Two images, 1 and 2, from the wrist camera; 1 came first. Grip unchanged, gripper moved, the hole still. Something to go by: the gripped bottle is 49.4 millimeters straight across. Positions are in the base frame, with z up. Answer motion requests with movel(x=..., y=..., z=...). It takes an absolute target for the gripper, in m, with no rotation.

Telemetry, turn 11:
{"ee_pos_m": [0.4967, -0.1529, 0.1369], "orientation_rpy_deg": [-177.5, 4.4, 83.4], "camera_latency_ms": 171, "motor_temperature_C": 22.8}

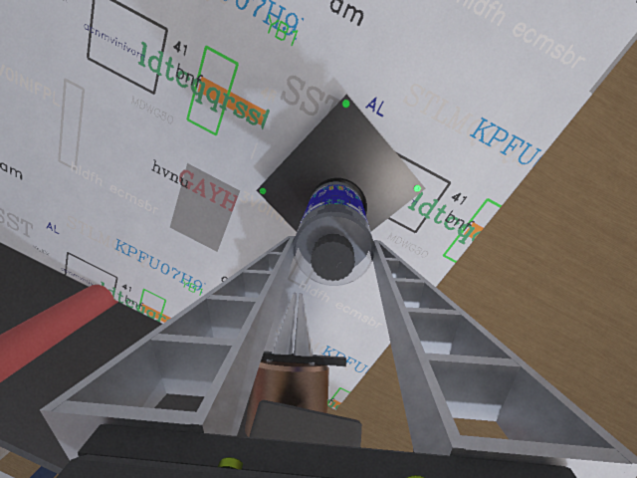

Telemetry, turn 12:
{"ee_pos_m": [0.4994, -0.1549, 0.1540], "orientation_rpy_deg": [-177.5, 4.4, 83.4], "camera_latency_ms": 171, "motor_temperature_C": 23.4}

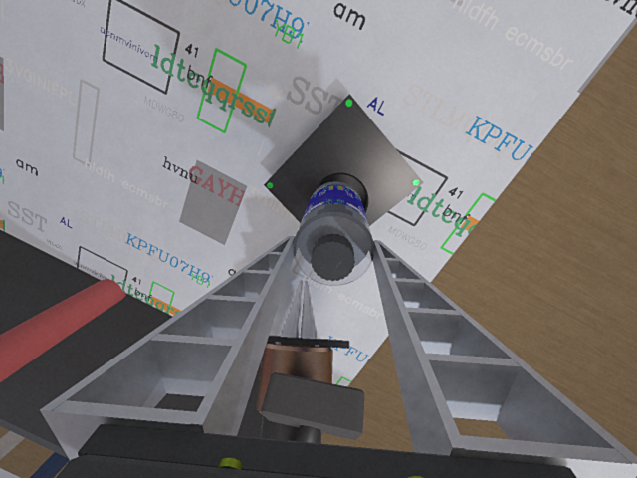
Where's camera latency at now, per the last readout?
171 ms
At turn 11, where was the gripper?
[0.4967, -0.1529, 0.1369]
